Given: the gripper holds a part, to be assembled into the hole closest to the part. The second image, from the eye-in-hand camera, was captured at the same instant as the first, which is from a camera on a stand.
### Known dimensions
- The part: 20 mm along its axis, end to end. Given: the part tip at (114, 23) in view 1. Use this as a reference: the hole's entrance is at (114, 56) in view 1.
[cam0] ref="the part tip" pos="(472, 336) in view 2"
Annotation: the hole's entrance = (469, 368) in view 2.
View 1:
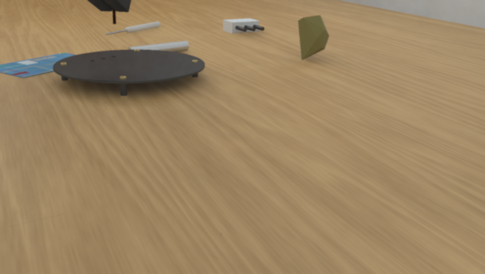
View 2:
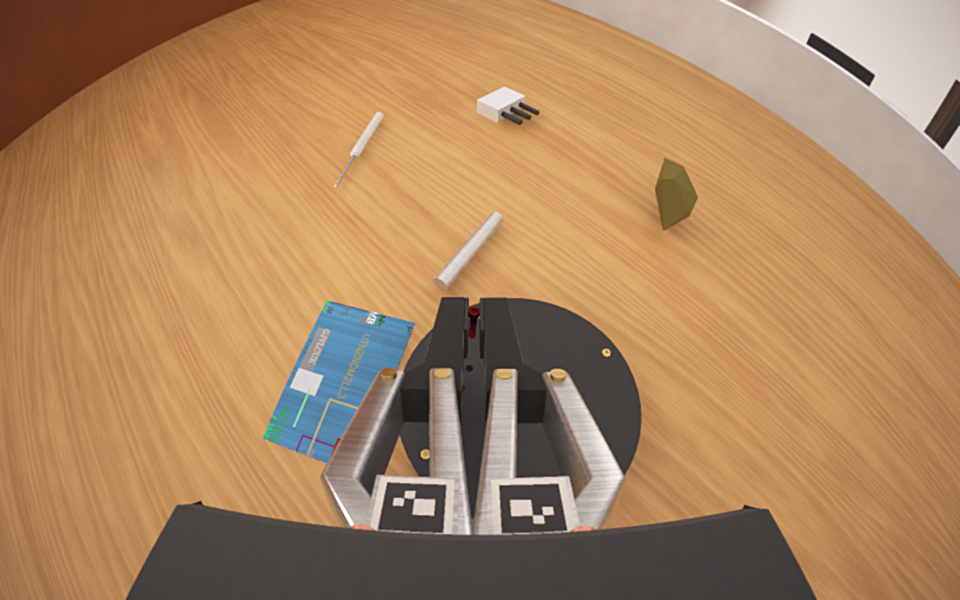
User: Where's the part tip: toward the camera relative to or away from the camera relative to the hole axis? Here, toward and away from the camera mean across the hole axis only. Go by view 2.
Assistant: away
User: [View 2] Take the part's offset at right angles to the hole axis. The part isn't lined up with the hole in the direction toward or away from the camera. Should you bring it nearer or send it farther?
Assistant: Nearer
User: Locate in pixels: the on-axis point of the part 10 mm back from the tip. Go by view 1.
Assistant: (114, 11)
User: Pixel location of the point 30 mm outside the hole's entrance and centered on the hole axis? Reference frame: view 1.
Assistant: (112, 20)
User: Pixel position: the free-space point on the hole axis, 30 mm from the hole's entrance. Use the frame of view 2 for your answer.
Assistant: (471, 337)
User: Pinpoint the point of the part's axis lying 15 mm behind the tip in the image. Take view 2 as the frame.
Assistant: (473, 317)
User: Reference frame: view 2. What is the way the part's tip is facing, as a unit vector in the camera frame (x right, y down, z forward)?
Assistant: [-0.06, 0.54, 0.84]
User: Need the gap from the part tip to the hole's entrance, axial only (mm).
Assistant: 26.7 mm
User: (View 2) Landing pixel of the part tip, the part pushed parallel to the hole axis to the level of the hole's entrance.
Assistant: (470, 363)
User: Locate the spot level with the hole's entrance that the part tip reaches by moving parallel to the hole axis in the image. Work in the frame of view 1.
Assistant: (116, 56)
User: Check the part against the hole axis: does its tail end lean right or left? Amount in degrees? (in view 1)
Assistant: right, 1°
